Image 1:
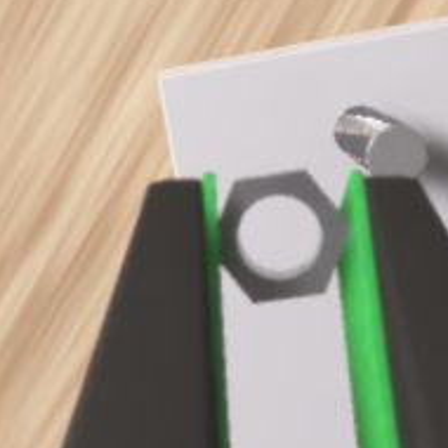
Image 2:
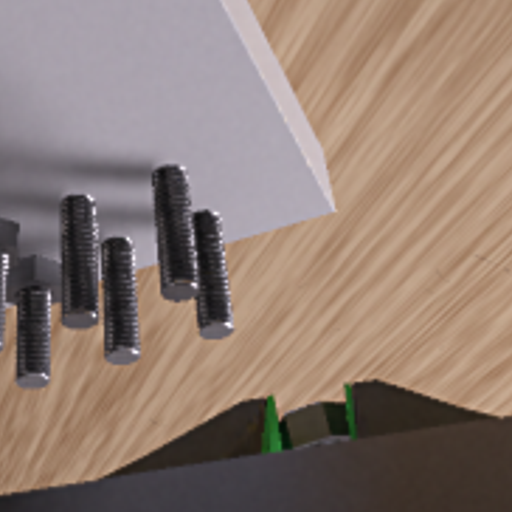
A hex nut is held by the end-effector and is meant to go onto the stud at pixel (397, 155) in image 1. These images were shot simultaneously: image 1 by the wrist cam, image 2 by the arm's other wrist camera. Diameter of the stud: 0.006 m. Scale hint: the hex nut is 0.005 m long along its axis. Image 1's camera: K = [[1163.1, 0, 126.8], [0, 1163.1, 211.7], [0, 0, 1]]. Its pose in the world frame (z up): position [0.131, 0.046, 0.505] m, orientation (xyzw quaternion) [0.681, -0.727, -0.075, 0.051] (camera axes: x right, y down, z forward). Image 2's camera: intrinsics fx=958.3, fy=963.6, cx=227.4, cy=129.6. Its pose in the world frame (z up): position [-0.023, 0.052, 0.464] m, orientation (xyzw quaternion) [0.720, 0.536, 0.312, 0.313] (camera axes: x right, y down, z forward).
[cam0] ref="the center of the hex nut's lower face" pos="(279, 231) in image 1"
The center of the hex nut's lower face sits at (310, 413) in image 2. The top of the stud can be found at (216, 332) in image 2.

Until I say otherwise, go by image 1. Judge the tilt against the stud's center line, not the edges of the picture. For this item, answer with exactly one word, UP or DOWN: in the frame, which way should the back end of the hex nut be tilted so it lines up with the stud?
DOWN
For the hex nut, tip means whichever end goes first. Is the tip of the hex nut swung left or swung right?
It's swung right.
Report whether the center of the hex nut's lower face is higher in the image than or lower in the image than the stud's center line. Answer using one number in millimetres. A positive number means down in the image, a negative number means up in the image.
4.0
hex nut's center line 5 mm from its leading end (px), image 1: (279, 237)
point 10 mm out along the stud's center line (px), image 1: (420, 170)
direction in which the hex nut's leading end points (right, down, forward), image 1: [0.14, -0.07, 0.99]
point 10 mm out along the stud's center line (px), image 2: (223, 392)
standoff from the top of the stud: 17.0 mm
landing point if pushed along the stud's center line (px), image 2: (292, 306)
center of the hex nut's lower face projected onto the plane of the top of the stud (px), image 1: (261, 196)
